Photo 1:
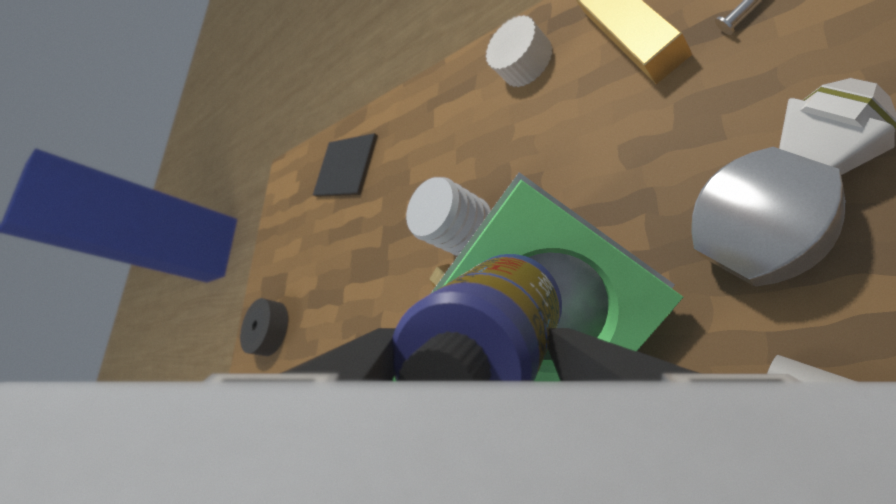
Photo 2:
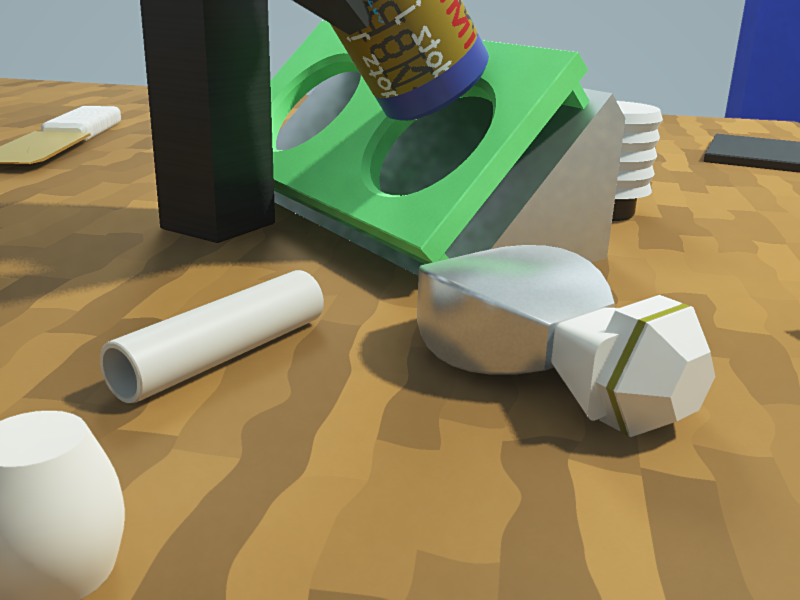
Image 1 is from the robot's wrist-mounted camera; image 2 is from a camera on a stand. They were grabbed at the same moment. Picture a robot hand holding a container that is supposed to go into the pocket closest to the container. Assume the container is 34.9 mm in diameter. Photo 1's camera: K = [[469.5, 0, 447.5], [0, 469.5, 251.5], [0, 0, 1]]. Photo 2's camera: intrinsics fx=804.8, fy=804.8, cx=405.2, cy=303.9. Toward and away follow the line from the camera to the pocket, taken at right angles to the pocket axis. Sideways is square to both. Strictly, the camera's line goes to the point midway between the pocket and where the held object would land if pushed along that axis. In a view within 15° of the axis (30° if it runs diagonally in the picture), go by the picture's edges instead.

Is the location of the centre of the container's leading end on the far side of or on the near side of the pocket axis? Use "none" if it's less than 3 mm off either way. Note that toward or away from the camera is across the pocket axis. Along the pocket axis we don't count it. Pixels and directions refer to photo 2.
far side

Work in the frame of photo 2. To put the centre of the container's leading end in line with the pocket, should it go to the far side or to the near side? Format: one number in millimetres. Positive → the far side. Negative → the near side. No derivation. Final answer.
-9.6

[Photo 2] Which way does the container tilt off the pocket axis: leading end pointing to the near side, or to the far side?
near side

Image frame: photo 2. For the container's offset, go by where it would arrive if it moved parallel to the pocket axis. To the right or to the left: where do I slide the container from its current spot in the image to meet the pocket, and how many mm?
To the left, 11.0 mm

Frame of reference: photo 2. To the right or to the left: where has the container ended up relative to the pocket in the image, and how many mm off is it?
To the right, 11.0 mm

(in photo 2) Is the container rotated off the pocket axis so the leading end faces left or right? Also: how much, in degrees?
7° left
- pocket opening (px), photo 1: [551, 311]
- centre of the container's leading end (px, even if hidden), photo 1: [512, 301]
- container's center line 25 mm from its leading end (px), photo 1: [495, 321]
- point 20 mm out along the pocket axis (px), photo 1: [556, 329]
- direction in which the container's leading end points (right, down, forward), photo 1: [0.34, -0.15, 0.93]
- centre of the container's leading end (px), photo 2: [438, 88]
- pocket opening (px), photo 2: [425, 134]
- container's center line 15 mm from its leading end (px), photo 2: [414, 45]
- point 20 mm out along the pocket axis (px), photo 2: [387, 85]
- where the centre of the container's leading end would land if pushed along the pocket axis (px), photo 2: [444, 96]
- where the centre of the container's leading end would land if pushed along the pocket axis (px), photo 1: [512, 299]
